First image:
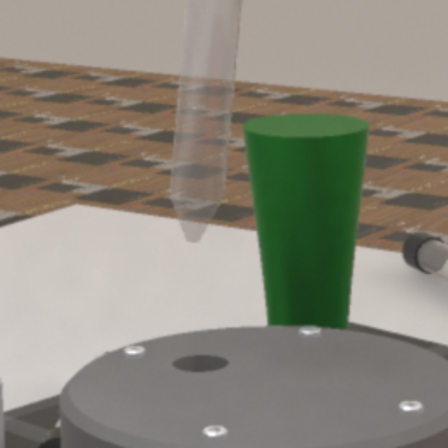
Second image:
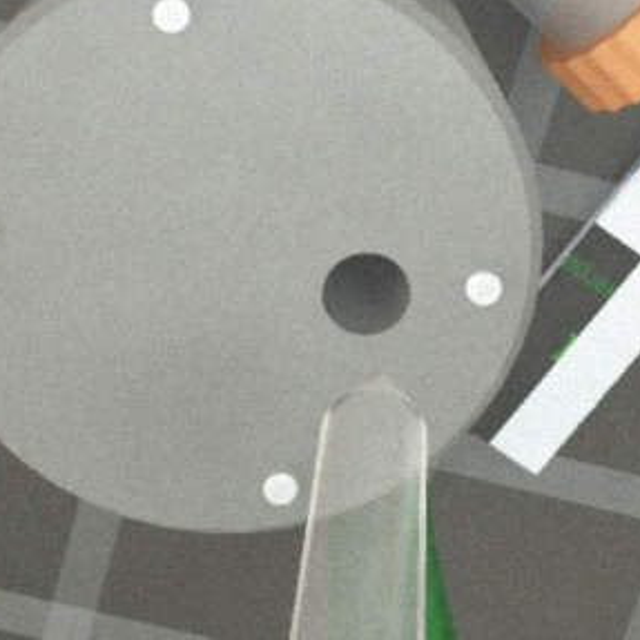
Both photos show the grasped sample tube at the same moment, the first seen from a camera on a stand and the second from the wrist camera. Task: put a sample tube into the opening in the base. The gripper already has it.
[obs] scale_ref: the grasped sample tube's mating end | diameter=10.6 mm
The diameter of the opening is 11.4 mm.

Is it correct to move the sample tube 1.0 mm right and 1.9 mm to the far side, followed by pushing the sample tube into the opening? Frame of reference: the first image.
Not yet. Tilt the sample tube's back end 6° left, pivoting on its tip. Then make that move, and slide it straight in.
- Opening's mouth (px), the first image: (200, 363)
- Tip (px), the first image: (192, 240)
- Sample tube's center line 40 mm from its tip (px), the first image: (210, 40)
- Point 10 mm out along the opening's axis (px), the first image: (199, 315)
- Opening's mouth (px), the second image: (366, 294)
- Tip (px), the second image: (378, 383)
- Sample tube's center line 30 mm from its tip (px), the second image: (362, 578)
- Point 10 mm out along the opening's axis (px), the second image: (370, 331)
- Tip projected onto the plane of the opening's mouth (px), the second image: (366, 278)
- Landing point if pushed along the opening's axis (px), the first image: (195, 366)
